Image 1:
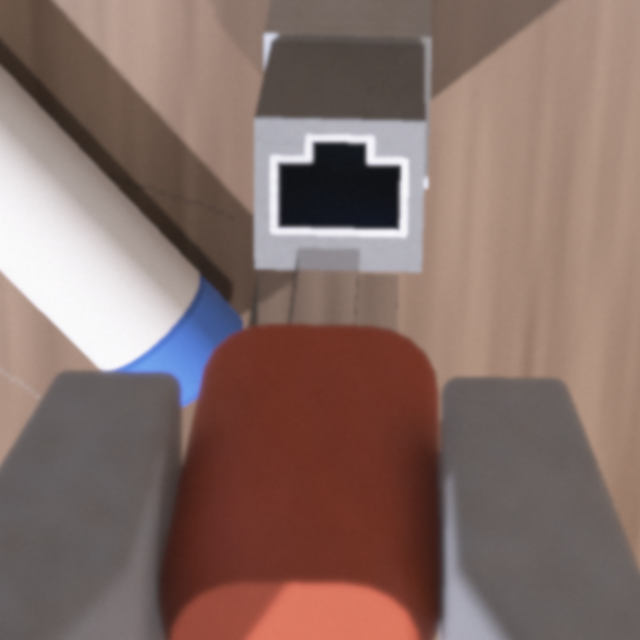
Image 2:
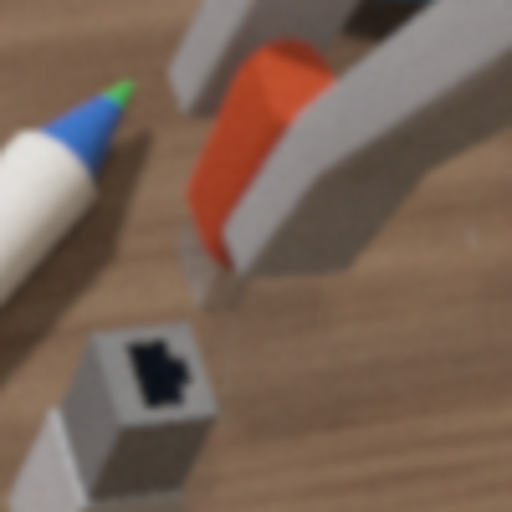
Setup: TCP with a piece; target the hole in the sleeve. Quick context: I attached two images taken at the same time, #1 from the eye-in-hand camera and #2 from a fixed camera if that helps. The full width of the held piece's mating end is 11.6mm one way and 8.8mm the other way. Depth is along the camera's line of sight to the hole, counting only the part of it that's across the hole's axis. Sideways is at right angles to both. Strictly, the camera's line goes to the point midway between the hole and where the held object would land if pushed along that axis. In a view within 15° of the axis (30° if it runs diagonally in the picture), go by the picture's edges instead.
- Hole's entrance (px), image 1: [339, 196]
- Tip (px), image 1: [328, 308]
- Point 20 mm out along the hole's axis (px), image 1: [330, 283]
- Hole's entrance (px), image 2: [155, 373]
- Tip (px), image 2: [207, 277]
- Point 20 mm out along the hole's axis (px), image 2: [188, 303]
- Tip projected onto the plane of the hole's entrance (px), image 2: [161, 373]
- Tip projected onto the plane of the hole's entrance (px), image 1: [339, 186]

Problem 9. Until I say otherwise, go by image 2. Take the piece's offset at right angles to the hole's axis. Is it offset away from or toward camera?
Away

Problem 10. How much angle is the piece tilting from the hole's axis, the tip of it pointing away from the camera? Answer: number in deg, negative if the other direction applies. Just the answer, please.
0

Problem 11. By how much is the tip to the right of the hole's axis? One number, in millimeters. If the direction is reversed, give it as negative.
0.8

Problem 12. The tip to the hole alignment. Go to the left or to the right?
Left
